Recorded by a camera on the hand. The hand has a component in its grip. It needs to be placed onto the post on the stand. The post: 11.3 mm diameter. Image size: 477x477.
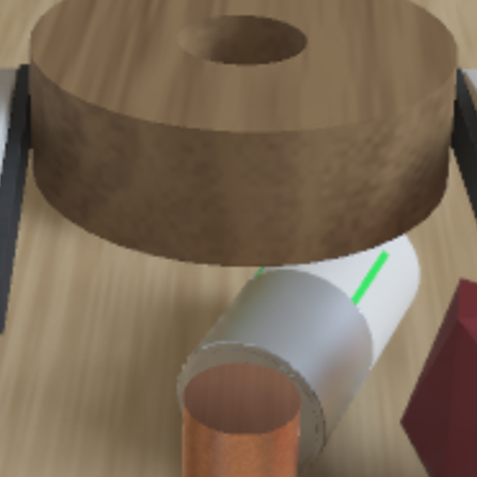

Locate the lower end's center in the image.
(238, 163)

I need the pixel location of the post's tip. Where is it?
(241, 398)

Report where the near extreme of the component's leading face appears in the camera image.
(235, 268)

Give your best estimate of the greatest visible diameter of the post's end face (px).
117 px

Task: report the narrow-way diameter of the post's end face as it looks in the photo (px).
71 px

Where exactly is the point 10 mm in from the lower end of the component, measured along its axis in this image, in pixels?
(241, 66)

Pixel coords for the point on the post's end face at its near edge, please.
(240, 435)

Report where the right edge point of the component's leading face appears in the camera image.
(446, 171)

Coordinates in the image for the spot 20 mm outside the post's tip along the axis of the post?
(247, 217)

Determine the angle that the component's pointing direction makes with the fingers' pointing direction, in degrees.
92°

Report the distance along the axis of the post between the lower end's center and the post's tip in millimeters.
21.8 mm

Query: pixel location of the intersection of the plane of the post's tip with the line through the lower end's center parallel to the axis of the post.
(233, 356)

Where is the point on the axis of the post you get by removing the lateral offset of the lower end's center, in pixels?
(247, 200)

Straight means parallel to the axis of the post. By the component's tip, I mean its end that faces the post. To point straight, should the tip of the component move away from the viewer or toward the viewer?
away

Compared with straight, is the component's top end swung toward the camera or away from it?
The top end is swung away from the camera.

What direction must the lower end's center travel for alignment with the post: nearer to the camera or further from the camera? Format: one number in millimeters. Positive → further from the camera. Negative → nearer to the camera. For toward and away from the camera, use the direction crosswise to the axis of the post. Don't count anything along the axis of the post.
-6.7

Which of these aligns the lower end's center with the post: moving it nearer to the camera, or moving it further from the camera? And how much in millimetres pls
nearer, 6.7 mm

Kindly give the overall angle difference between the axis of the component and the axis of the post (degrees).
2°
